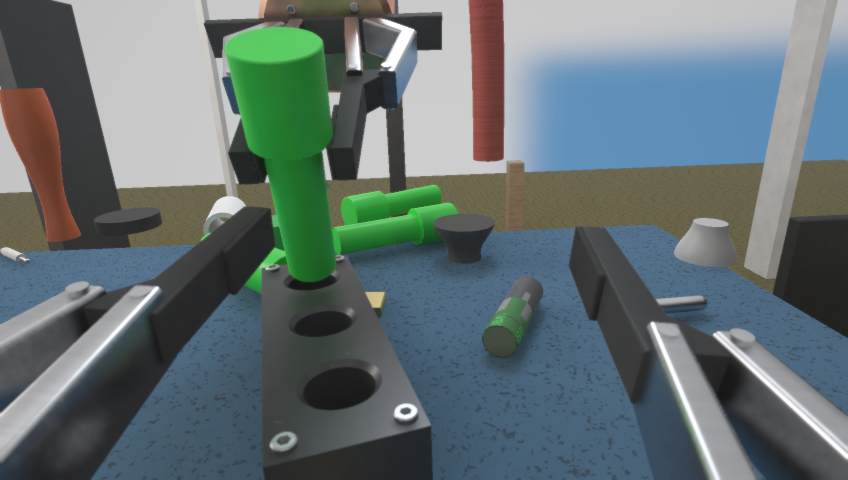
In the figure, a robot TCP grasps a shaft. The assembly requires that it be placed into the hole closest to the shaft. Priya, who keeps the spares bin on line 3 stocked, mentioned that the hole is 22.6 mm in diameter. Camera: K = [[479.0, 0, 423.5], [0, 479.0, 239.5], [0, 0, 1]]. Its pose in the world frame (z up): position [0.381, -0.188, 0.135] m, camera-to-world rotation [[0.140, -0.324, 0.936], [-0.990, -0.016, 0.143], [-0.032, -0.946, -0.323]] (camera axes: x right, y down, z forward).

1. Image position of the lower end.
[312, 264]
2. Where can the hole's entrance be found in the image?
[312, 278]
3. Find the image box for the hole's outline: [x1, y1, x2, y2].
[287, 269, 336, 288]
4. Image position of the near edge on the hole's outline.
[313, 288]
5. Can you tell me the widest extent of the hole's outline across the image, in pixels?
48
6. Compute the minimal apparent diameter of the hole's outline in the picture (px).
18
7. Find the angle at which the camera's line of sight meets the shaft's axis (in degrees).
45
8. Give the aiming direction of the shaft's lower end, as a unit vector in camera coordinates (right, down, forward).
[-0.04, 0.74, 0.68]
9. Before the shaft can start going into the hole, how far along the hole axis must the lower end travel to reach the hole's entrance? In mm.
7 mm
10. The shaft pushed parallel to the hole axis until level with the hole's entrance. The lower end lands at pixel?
[314, 277]
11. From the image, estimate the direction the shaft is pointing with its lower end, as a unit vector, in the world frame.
[0.39, 0.12, -0.91]
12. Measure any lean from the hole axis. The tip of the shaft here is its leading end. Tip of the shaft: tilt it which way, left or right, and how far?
2° to the left
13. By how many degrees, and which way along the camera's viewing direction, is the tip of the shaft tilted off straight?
24° away from the camera
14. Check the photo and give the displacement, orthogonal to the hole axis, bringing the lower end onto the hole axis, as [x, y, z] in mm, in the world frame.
[-1.5, 0.3, 0.0]
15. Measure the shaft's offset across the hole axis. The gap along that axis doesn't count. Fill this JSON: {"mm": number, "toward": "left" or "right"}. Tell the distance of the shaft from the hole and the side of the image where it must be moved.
{"mm": 1, "toward": "left"}
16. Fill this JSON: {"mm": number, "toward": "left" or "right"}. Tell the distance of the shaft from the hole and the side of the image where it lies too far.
{"mm": 1, "toward": "right"}
